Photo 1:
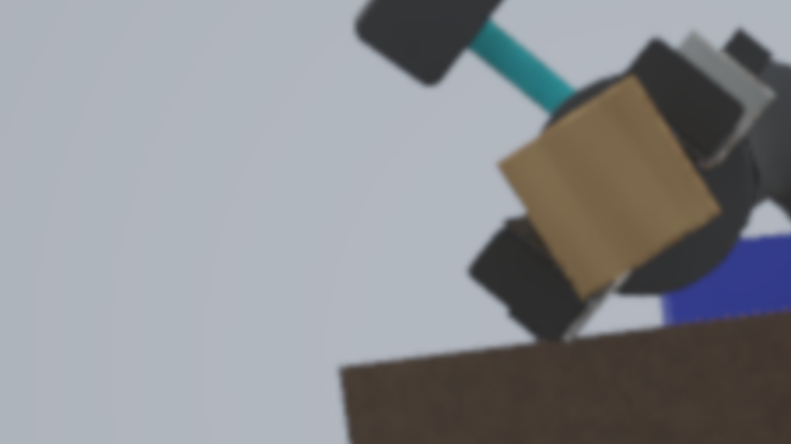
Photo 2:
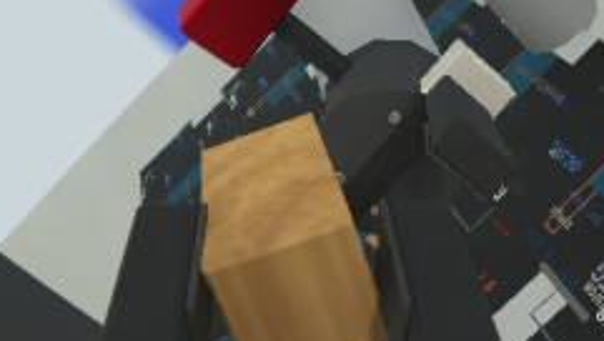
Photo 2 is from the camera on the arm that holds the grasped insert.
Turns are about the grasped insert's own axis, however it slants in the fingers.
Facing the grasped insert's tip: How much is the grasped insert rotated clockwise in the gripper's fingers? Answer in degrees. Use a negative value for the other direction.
18
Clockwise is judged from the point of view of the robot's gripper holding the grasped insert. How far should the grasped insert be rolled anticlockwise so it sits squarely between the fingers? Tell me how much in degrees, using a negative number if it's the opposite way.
-18
